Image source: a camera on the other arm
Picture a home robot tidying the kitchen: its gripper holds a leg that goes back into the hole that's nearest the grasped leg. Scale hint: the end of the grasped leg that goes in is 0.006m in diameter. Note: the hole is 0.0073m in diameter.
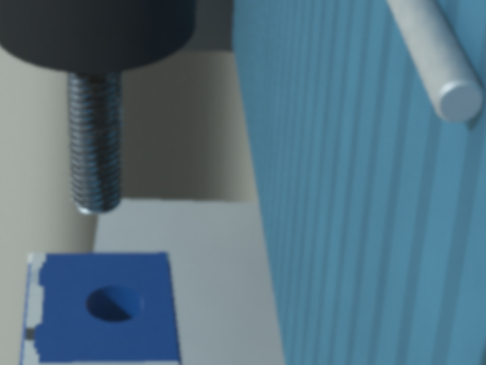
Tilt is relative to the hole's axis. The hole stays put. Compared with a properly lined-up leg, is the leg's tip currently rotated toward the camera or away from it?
The tip is rotated 6° away from the camera.
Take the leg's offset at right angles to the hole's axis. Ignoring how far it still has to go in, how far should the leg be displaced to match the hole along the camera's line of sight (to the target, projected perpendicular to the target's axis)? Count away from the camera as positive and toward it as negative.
+1.5 mm
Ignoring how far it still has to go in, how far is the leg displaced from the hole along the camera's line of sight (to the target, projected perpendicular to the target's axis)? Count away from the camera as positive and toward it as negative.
-1.5 mm
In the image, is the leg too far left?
Yes
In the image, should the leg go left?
No
